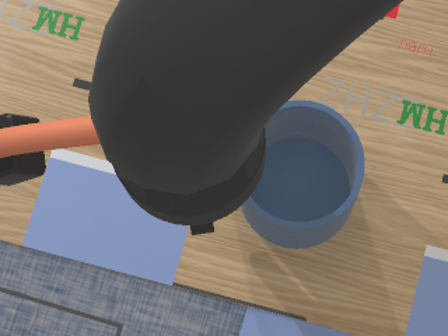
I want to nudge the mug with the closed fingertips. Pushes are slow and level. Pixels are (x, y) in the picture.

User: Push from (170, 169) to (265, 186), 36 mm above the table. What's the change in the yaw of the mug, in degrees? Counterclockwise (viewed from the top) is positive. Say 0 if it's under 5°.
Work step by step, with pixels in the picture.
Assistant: In the picture, it goes mostly right.
The center of mass is at (290, 173).
The push's line passes below the center of mass.
Pushing right, below the center of mass, turns it counterclockwise.
Answer: 15
